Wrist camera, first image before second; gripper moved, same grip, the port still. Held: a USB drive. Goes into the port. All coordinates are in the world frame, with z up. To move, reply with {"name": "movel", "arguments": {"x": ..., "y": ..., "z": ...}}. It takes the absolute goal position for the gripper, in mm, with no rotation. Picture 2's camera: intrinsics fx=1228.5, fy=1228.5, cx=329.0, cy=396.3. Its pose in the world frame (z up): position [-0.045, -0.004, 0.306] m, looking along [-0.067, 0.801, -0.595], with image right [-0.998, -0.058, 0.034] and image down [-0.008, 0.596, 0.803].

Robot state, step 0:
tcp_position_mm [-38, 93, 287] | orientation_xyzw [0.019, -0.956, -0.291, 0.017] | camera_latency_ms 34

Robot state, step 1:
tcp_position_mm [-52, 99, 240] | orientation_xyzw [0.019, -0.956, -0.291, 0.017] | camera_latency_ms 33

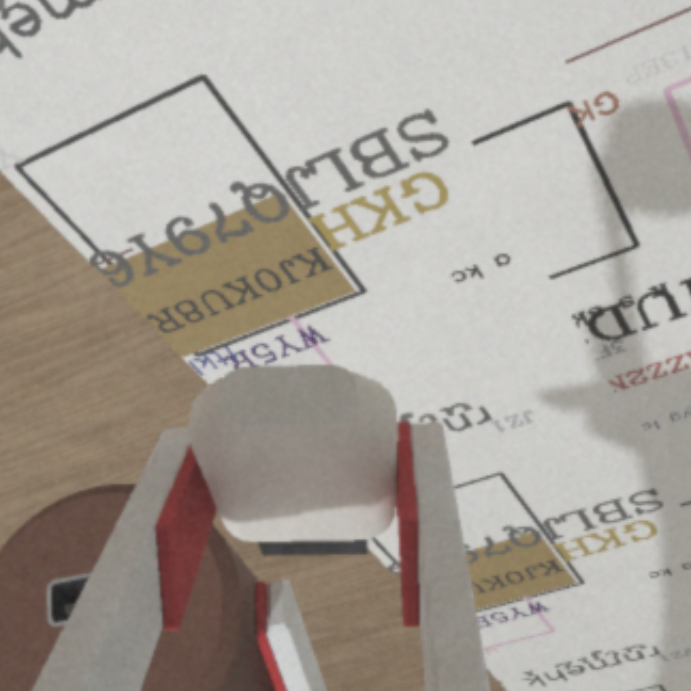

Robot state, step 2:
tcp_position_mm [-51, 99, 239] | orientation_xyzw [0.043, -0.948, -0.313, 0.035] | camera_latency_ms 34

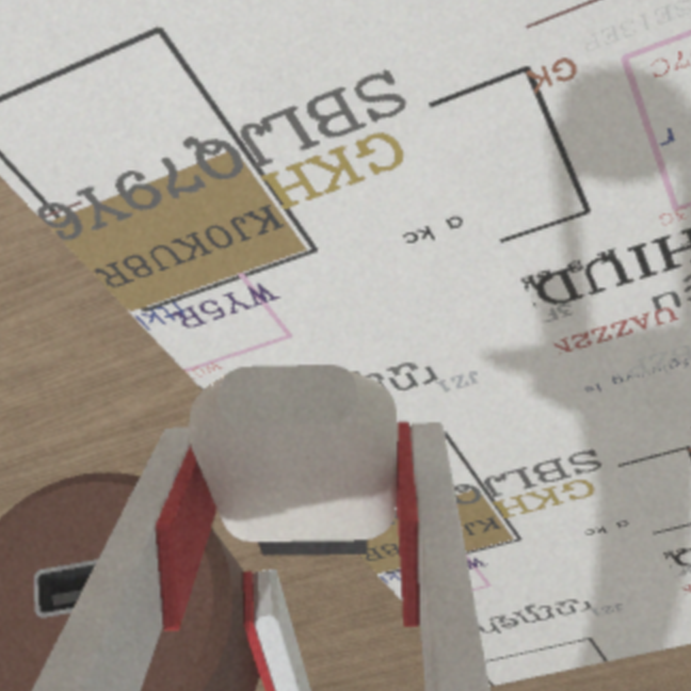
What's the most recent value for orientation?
[0.043, -0.948, -0.313, 0.035]

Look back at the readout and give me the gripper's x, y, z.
[-51, 99, 239]

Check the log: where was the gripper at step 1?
[-52, 99, 240]

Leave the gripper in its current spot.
{"name": "movel", "arguments": {"x": -51, "y": 99, "z": 239}}
